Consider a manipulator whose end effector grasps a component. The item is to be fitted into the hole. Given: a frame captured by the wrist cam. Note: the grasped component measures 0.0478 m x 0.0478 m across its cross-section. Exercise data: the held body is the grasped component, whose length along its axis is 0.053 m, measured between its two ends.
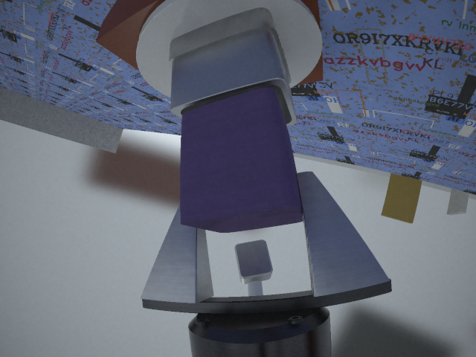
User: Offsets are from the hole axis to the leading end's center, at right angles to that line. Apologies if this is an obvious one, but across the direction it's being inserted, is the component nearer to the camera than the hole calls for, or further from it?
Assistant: nearer
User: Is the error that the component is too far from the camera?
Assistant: No
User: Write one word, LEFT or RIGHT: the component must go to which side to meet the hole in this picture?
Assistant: RIGHT
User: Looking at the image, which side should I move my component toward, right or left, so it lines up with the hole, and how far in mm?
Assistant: Right, 1.3 mm
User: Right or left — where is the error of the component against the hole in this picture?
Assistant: Left
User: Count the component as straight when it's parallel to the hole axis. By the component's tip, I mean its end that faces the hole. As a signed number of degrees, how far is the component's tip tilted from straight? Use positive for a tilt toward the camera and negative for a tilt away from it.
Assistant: -11°
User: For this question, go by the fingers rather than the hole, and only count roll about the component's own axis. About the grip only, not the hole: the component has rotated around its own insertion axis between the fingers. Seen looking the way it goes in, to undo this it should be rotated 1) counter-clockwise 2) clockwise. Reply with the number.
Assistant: 2
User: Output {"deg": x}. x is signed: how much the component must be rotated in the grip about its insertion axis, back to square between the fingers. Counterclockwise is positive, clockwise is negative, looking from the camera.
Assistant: {"deg": -5}
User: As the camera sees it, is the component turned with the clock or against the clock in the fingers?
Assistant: against
